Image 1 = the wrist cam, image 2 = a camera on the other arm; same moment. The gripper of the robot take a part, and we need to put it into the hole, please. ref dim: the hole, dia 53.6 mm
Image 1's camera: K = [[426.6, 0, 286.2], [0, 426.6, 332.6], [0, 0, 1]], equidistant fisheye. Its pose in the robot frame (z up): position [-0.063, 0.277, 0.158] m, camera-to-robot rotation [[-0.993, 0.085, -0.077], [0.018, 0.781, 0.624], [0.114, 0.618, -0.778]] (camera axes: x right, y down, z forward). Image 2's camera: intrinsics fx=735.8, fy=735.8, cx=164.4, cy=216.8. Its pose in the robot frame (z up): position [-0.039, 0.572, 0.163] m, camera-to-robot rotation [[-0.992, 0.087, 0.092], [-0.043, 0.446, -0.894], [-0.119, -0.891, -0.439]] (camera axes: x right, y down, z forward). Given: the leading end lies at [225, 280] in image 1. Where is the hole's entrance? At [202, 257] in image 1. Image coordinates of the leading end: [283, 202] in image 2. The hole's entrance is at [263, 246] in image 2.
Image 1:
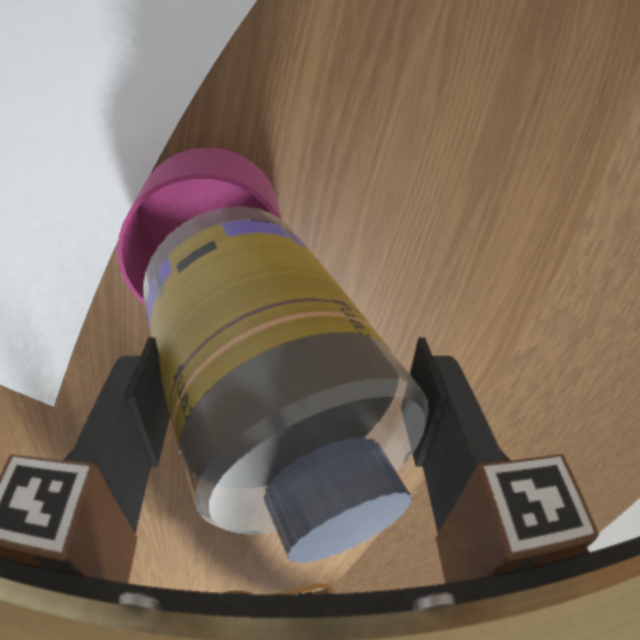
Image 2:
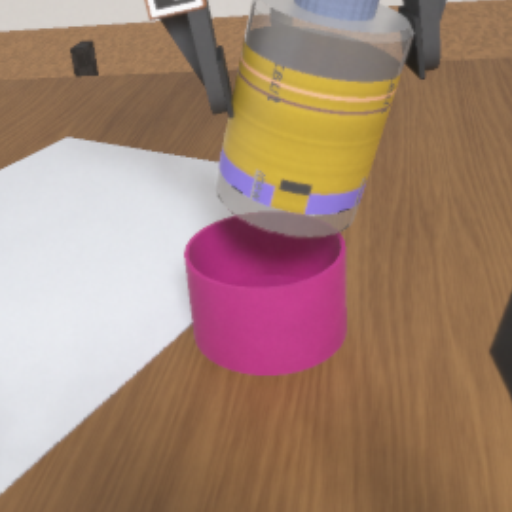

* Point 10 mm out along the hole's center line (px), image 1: [200, 272]
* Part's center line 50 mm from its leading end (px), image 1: [289, 410]
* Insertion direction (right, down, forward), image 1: [-0.11, -0.62, 0.78]
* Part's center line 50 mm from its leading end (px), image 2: [319, 63]
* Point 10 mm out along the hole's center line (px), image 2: [261, 221]
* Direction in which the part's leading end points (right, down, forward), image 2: [-0.14, 0.85, 0.51]
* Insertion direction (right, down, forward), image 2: [0.12, 0.89, 0.44]
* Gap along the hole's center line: 16.6 mm
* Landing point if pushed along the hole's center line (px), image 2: [285, 244]
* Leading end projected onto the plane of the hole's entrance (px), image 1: [226, 254]
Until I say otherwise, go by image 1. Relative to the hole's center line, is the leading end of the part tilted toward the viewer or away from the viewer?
Toward
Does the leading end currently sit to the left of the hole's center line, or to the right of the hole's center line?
Right
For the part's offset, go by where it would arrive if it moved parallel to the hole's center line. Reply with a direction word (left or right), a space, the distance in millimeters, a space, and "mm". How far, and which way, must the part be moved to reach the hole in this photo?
left 7.7 mm
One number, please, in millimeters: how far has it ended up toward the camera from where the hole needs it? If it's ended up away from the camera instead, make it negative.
+1.7 mm
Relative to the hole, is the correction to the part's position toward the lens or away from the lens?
Away from the lens
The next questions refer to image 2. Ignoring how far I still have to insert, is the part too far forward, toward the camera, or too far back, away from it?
It's too far back.
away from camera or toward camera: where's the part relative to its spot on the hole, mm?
away from camera, 0.8 mm
